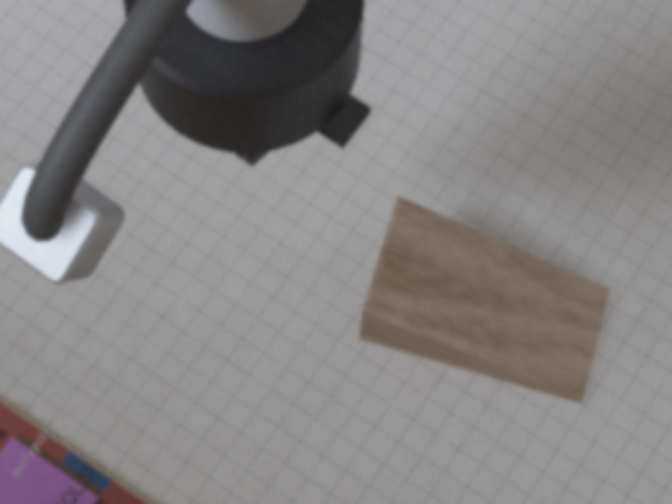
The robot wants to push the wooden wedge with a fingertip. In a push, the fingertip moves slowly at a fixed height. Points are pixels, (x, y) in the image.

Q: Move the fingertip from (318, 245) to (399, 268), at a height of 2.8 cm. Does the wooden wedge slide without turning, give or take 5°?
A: Yes.
